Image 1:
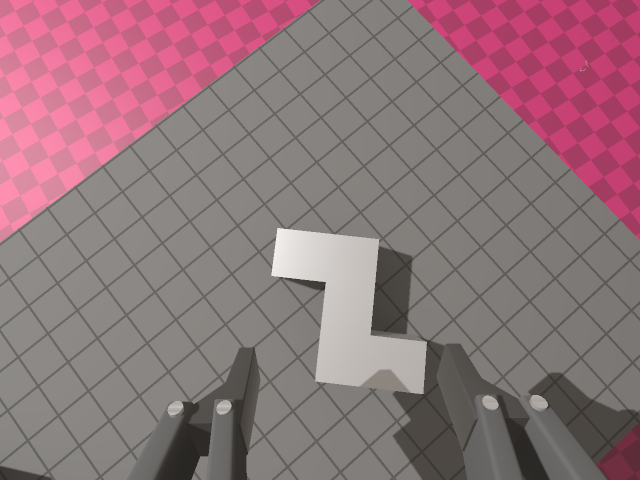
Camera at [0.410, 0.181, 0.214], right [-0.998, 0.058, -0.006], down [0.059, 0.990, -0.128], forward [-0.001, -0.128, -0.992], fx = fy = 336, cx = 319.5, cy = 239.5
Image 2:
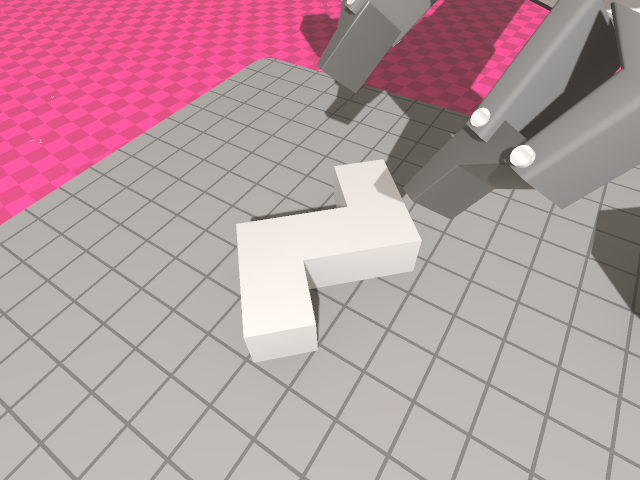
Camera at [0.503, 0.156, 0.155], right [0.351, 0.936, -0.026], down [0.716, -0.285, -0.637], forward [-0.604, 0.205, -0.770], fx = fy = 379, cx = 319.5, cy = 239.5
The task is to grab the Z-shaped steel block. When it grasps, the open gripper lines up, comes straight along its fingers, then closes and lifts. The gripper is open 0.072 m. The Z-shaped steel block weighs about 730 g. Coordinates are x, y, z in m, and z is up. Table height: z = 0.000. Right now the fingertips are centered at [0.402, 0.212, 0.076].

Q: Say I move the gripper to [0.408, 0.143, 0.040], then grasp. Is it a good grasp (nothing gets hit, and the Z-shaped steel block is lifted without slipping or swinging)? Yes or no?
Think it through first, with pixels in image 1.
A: Open fingertips: [253, 212] and [389, 209]
Their height above the table: 0.040 m
Way in: clear.
Between the pads: nothing. They close 0.015 m to the side of it.
Answer: No
